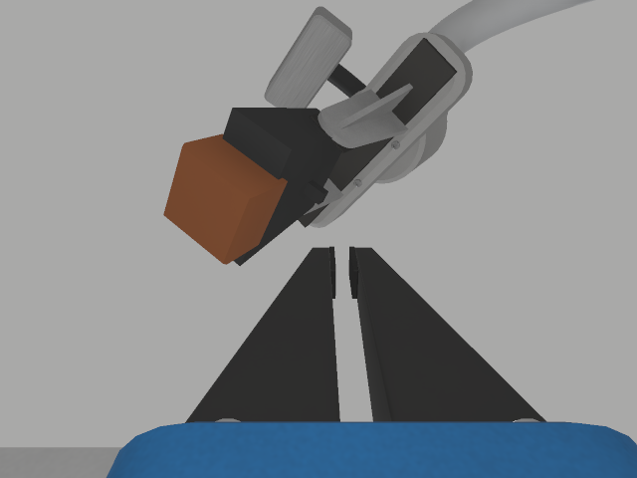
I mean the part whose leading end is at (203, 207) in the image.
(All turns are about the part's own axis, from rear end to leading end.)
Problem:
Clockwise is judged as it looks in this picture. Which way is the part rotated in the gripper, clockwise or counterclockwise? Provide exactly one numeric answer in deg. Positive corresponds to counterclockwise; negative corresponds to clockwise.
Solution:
14

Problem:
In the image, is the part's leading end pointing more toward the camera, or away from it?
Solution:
toward

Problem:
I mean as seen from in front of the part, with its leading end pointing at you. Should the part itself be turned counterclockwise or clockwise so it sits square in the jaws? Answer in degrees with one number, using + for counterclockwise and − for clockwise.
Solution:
-14

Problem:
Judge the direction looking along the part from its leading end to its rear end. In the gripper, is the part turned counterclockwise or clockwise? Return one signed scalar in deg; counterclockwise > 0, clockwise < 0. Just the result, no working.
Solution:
14

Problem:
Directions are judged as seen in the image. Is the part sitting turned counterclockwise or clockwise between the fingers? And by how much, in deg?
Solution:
counterclockwise, 14°
